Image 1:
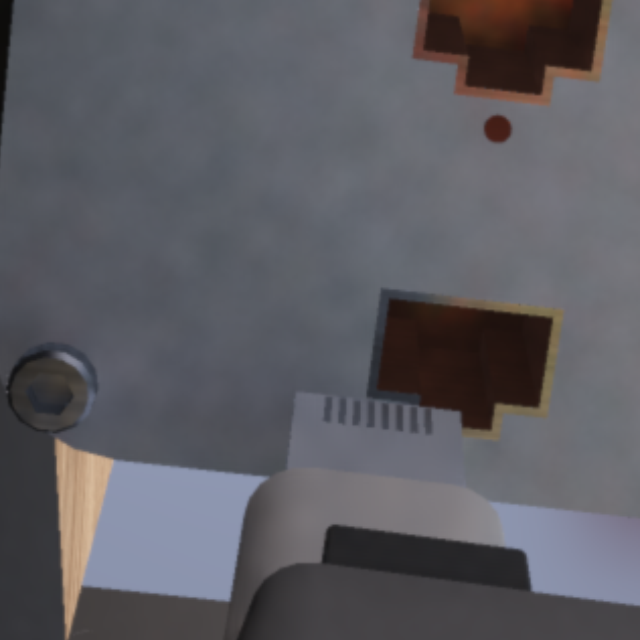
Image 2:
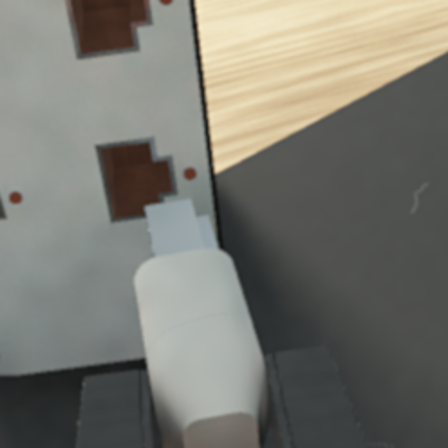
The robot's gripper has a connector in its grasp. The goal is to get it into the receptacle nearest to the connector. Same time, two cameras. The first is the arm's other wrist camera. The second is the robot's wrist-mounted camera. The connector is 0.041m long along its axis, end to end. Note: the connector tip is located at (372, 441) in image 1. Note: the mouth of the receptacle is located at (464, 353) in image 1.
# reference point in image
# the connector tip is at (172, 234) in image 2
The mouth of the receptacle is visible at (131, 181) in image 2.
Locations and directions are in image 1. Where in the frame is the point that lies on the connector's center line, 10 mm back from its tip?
(369, 519)

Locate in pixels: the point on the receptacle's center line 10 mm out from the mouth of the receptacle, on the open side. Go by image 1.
(472, 410)

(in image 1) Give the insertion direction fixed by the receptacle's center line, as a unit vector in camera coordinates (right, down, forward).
[-0.03, -0.18, 0.98]

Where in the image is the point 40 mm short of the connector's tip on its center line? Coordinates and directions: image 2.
(219, 437)

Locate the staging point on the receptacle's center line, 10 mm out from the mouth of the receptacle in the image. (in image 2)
(133, 218)

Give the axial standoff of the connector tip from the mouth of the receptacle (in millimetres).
6.1 mm

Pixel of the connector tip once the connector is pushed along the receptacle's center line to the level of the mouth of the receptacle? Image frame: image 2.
(170, 211)

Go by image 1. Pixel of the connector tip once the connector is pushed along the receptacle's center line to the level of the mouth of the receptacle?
(372, 405)

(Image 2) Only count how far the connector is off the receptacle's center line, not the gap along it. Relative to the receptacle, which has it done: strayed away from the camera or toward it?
away

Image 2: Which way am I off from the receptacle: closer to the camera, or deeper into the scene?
Deeper into the scene.

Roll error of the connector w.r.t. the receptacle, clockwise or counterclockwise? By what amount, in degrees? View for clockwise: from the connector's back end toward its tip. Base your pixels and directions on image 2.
clockwise, 1°

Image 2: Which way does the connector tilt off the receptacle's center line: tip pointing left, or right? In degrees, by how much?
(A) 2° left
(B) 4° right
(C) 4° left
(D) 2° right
C

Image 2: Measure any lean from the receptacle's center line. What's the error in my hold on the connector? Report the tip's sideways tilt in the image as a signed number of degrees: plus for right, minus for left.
-4°

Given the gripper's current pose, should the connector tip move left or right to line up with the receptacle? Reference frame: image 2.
left

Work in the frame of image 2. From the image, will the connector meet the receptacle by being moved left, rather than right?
Yes
